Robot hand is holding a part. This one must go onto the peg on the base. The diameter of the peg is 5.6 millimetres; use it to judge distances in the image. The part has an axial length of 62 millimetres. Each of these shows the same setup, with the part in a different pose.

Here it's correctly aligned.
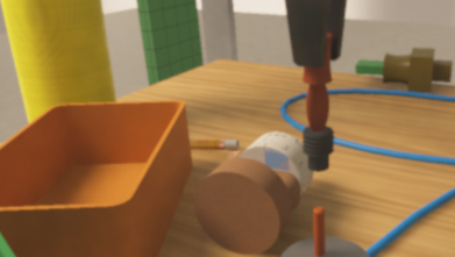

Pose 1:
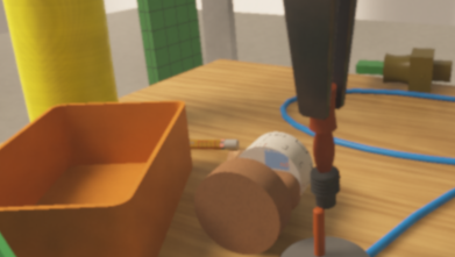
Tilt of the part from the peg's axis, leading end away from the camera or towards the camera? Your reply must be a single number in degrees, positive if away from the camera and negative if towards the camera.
5
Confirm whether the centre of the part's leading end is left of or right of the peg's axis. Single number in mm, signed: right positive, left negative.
3.5
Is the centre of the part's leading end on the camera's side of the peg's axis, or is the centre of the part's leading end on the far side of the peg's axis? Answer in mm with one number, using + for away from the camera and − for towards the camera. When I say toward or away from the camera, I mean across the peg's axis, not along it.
3.9
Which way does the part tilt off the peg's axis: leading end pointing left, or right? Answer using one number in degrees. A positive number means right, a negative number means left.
1
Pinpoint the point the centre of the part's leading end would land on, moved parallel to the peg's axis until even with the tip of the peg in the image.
[326, 204]
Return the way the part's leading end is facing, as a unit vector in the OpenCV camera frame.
[0.05, 0.88, 0.47]
